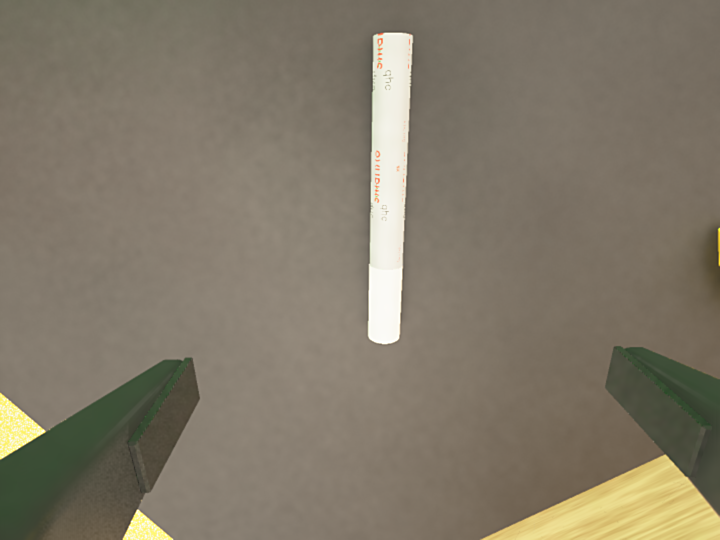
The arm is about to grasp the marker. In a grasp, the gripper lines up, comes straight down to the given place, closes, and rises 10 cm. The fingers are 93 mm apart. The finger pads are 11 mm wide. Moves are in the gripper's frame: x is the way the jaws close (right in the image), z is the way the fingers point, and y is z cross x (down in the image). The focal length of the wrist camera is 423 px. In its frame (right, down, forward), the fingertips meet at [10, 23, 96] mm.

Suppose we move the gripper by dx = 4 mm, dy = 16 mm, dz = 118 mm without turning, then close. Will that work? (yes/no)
yes
